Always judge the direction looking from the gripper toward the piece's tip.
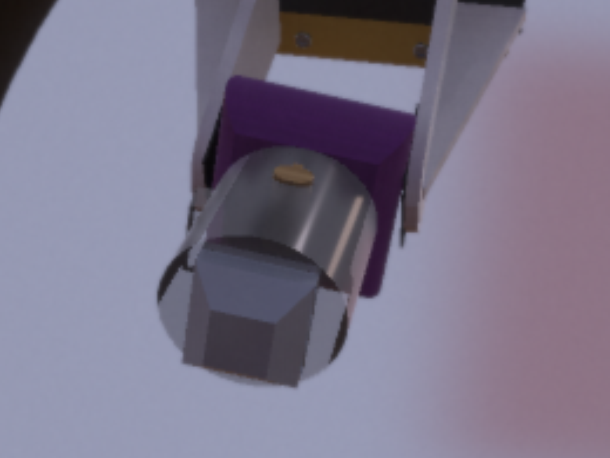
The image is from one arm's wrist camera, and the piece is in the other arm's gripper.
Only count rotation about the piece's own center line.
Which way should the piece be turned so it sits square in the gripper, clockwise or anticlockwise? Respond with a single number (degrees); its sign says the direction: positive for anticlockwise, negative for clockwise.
-8
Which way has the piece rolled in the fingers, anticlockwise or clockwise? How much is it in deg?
8° anticlockwise
